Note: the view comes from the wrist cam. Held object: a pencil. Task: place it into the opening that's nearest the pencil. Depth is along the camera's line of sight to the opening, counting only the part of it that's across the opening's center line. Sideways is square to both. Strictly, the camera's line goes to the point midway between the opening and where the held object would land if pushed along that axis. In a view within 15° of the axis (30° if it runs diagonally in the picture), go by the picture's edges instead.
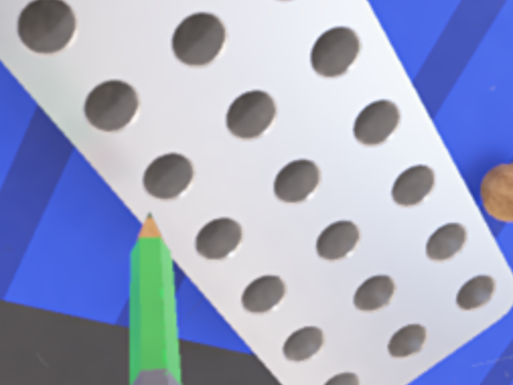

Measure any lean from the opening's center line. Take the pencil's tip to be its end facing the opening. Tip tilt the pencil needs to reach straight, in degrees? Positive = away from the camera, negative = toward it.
-9.9°
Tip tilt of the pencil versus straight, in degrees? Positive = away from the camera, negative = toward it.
+9.9°
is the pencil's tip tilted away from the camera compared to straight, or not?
yes
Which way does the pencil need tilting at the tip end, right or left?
Left
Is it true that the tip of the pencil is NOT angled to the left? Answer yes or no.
yes
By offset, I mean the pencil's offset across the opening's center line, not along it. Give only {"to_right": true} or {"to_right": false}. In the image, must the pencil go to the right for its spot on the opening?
{"to_right": true}
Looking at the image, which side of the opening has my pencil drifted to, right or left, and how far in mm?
Left, 8.7 mm
